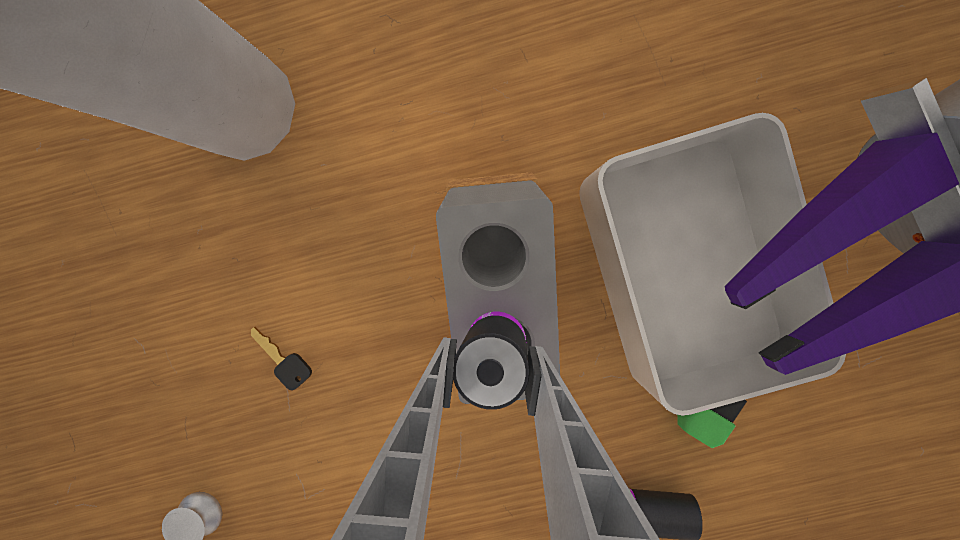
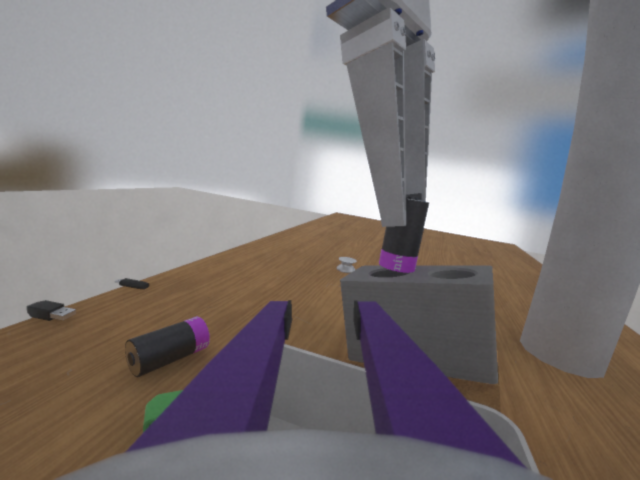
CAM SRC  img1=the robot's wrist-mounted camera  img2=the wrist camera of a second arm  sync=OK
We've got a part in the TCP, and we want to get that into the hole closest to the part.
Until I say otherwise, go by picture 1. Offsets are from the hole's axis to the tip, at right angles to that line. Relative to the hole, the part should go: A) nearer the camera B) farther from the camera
B
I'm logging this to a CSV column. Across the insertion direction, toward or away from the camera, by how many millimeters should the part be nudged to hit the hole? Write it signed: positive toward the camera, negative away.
-5.0
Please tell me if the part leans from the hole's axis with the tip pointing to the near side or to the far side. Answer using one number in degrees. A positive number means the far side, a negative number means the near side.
15
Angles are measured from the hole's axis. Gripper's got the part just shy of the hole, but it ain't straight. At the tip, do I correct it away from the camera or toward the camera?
Toward
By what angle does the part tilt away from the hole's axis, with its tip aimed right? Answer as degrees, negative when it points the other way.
3
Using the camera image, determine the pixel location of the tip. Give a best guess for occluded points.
[496, 340]
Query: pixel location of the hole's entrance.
[501, 346]
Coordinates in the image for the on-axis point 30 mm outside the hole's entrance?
[504, 382]
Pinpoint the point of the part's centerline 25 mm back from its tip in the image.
[493, 353]
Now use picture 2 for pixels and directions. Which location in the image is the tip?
[396, 267]
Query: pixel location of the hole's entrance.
[389, 272]
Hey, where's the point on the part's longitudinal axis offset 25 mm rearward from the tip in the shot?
[403, 233]
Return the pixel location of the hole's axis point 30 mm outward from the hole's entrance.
[385, 231]
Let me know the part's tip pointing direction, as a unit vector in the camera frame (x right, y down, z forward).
[-0.15, 0.97, 0.20]
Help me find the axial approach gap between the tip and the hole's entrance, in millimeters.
3.4 mm
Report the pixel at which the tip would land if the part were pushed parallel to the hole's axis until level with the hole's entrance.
[396, 271]
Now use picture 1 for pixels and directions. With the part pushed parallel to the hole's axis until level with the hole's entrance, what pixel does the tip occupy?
[496, 336]
